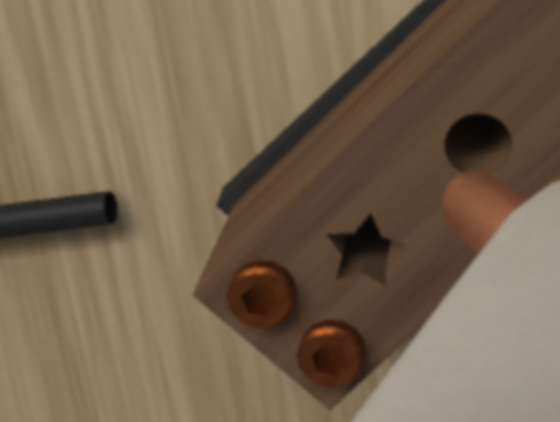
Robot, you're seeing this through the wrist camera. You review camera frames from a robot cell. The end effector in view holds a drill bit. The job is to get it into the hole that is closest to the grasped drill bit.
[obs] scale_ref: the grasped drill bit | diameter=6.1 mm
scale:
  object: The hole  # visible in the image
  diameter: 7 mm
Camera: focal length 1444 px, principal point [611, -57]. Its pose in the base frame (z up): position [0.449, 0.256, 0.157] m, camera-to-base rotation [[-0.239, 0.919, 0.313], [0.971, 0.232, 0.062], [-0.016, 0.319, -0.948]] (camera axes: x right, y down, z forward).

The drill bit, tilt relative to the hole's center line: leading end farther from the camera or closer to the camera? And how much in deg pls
farther, 14 degrees
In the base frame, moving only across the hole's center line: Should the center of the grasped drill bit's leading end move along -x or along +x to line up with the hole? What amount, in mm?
+x, 0.2 mm
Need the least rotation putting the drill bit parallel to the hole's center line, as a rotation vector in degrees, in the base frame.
[13, 16, 0]
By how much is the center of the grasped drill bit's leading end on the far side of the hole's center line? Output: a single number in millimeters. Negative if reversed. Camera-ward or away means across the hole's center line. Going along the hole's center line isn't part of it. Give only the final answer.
-0.3
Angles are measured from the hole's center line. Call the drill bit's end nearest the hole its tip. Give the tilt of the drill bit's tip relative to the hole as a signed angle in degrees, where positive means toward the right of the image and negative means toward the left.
-15°
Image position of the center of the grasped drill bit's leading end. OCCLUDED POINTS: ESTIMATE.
[472, 201]
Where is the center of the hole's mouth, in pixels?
[478, 145]
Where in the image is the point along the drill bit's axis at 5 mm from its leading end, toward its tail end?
[486, 212]
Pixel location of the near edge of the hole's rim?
[481, 113]
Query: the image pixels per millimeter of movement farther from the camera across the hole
9.2
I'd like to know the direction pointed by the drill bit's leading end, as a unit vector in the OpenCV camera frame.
[-0.33, -0.03, 0.94]
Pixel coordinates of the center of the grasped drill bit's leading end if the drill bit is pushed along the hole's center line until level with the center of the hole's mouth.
[477, 142]
